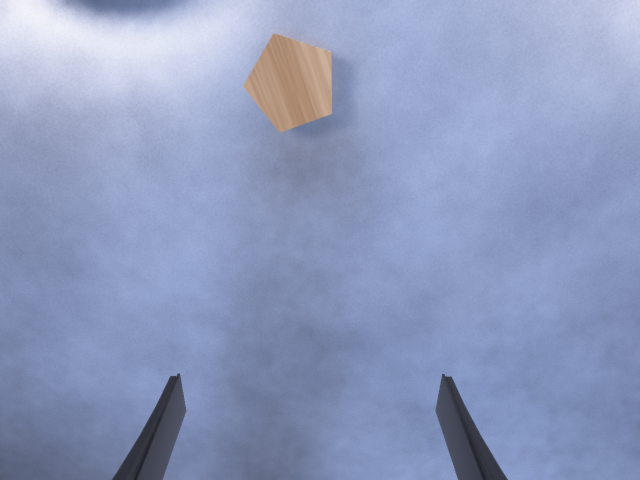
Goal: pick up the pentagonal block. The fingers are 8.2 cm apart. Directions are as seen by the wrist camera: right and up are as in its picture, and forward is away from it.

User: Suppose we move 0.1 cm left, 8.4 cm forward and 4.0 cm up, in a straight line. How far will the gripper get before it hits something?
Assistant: All the way

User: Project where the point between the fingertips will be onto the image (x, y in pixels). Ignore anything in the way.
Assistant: [312, 257]

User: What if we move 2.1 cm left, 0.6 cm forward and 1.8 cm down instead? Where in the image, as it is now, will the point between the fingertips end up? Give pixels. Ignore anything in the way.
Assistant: [249, 440]

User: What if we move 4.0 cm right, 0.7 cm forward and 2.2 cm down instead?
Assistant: [430, 448]

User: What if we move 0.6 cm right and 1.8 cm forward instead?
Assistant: [329, 374]

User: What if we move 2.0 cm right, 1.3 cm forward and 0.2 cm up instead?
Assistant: [369, 373]

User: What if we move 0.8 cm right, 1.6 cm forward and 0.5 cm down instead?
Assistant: [334, 389]

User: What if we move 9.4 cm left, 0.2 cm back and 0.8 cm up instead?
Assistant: [13, 370]

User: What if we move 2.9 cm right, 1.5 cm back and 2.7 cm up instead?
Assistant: [412, 315]
